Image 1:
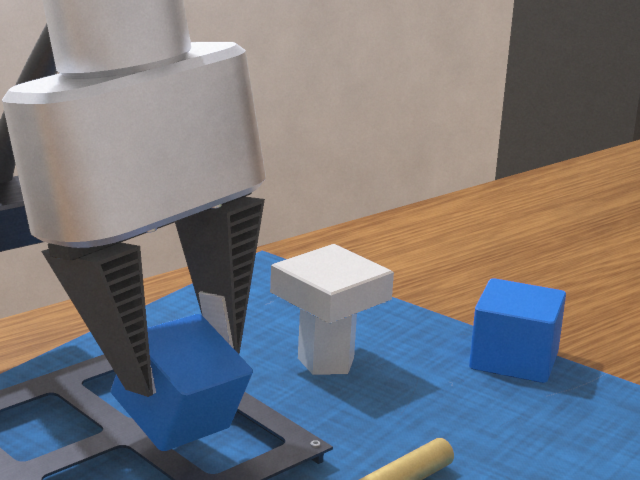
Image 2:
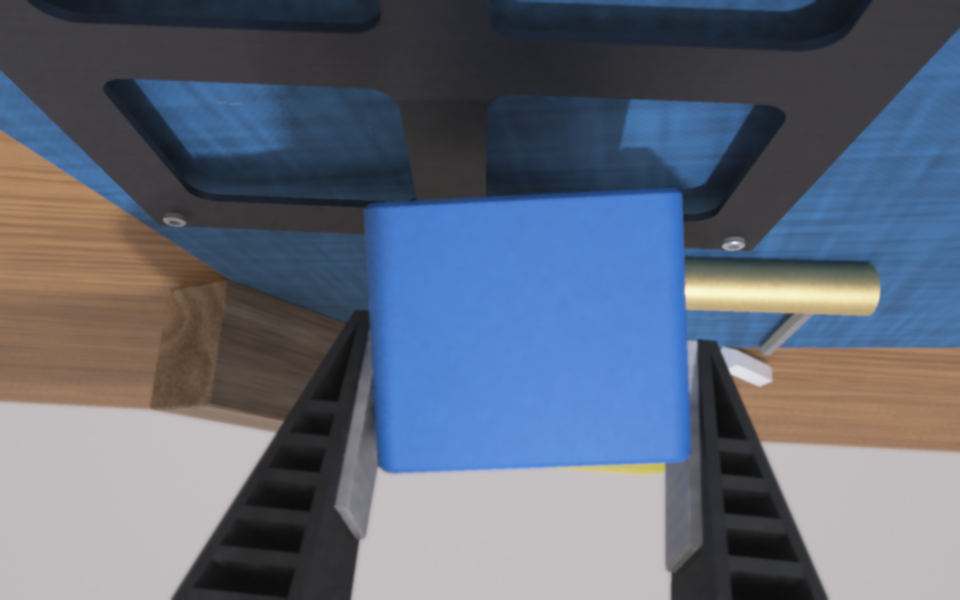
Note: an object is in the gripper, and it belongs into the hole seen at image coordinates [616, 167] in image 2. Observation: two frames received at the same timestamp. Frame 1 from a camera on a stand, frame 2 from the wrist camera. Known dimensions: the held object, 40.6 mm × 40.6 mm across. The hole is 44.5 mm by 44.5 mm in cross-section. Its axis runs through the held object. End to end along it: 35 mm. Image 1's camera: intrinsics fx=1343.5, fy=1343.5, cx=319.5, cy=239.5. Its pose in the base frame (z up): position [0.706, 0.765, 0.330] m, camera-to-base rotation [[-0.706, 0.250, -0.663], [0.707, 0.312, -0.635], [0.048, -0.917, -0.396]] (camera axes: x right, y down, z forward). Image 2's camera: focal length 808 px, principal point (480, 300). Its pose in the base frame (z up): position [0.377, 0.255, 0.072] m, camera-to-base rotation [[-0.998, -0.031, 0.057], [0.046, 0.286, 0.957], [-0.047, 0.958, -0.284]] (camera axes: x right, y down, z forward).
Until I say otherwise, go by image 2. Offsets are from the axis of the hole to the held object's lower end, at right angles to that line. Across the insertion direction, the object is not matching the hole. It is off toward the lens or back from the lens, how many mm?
Toward the lens, 15.7 mm.
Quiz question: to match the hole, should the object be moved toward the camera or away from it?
Away from it
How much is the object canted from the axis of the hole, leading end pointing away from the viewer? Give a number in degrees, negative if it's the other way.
-20
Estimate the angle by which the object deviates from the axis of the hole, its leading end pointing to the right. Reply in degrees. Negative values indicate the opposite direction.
-3
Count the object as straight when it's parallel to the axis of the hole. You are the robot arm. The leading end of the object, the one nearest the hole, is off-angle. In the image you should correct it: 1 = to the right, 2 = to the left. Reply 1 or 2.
1
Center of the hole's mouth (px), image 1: (219, 437)
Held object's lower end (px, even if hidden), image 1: (170, 409)
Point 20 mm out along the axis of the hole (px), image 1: (220, 398)
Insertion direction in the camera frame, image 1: [-0.05, 0.92, 0.40]
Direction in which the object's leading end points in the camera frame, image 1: [-0.33, 0.78, 0.53]
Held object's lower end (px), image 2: (519, 205)
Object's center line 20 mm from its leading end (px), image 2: (525, 339)
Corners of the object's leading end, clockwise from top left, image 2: (366, 203), (679, 187), (631, 207), (405, 218)
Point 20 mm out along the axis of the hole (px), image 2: (616, 279)
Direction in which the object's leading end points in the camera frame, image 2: [-0.05, -1.00, -0.05]
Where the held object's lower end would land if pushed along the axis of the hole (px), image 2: (522, 122)
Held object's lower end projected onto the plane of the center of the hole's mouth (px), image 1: (170, 436)
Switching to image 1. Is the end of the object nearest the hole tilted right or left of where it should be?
left
